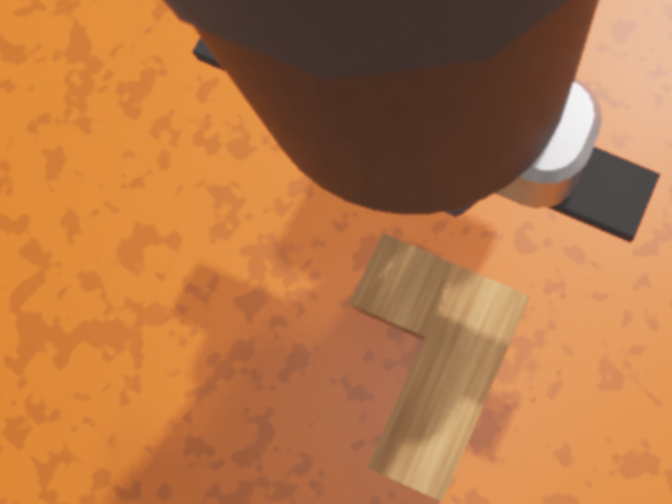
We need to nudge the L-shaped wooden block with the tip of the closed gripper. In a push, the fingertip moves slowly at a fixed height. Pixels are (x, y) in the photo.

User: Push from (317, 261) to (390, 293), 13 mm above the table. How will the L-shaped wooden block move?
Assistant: It slides, and turns clockwise by about 10° (seen from above).
